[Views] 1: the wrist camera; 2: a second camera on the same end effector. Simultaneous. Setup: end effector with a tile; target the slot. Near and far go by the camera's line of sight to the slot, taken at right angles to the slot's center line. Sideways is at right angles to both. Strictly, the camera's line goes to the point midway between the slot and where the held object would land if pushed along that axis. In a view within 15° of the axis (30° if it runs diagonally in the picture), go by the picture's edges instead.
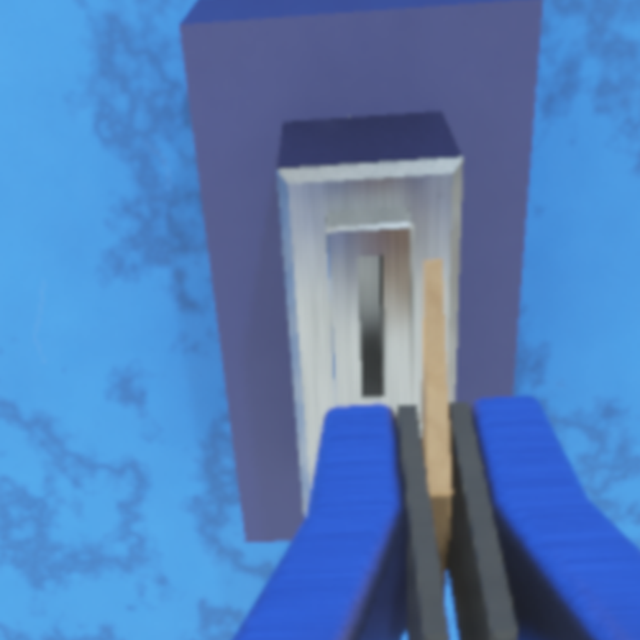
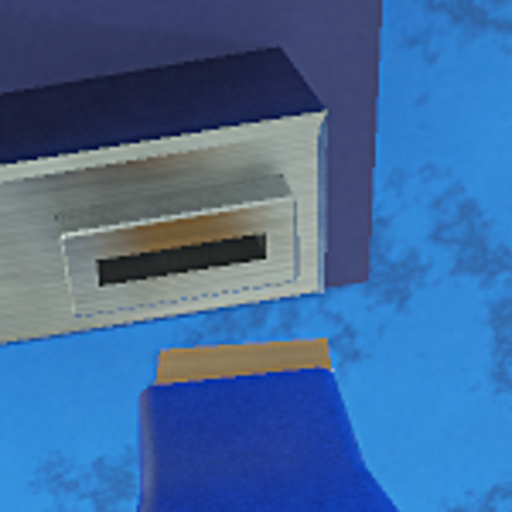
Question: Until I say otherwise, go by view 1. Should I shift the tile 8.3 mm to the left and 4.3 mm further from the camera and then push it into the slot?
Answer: No. Tilt the tile's tail end 6 degrees to the right and 10 degrees nearer to the camera, pivoting on its leading end. Then make that move, and slide it straight in.
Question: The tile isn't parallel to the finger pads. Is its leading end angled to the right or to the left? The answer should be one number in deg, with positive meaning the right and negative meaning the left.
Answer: 4
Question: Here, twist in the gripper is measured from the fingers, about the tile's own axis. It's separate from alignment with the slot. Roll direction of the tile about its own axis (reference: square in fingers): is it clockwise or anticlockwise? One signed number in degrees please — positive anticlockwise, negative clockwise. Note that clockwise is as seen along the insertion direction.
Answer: 0
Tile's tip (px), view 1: (431, 328)
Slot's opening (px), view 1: (372, 330)
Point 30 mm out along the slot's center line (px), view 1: (382, 431)
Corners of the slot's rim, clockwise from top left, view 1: (357, 256), (383, 255), (385, 397), (361, 398)
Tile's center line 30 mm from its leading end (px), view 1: (434, 482)
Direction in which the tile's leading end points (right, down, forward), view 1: [0.08, -0.74, 0.67]
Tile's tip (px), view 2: (243, 351)
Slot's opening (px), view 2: (182, 259)
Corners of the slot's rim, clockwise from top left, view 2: (96, 260), (266, 232), (267, 259), (99, 286)
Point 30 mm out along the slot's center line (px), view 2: (221, 381)
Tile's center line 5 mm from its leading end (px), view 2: (243, 370)
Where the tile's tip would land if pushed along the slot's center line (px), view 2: (225, 303)
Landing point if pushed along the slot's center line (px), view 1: (423, 292)
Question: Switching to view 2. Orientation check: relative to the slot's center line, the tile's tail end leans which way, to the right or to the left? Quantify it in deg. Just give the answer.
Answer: Left, 9 degrees
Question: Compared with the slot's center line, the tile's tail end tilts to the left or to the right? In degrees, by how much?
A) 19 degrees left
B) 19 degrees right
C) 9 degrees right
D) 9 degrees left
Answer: D
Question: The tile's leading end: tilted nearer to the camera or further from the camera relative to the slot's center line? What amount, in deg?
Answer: Further, 7 degrees
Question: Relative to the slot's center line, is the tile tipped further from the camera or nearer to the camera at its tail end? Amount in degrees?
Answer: Nearer, 7 degrees
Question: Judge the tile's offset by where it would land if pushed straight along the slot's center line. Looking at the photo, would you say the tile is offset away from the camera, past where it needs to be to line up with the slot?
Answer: Yes
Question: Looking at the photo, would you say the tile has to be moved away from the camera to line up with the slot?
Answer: No
